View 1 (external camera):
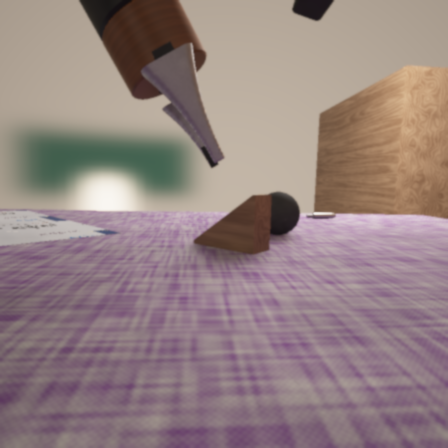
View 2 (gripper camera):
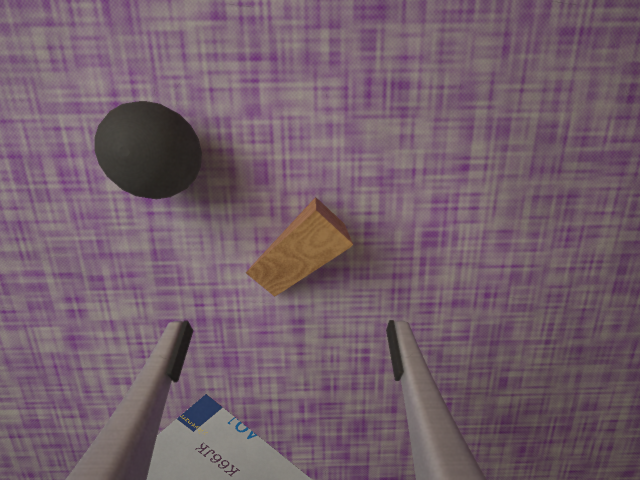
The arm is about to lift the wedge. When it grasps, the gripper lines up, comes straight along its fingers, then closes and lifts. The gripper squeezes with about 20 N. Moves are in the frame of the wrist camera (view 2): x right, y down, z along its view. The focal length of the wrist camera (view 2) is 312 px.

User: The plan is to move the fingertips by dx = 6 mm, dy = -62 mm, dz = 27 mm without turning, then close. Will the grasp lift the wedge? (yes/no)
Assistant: no

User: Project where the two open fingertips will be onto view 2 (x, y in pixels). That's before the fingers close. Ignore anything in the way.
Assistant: (226, 181) and (387, 181)

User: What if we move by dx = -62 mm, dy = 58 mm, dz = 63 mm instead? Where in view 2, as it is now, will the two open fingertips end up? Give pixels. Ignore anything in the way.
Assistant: (131, 393) and (262, 392)
